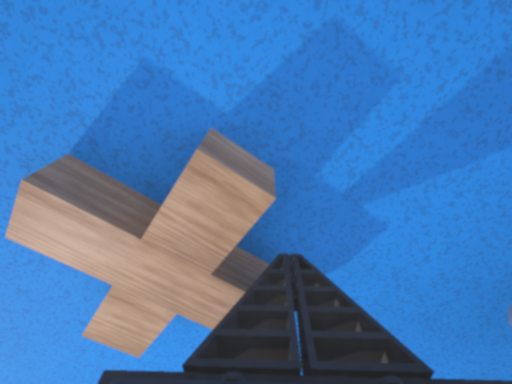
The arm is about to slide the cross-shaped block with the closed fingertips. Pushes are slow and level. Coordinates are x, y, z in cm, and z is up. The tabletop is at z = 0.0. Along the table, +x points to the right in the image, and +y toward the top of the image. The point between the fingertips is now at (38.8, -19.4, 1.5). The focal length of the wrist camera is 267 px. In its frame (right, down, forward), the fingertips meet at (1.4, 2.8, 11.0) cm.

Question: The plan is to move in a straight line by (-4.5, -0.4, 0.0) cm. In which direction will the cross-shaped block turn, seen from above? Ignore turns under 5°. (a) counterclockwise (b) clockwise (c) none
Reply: c
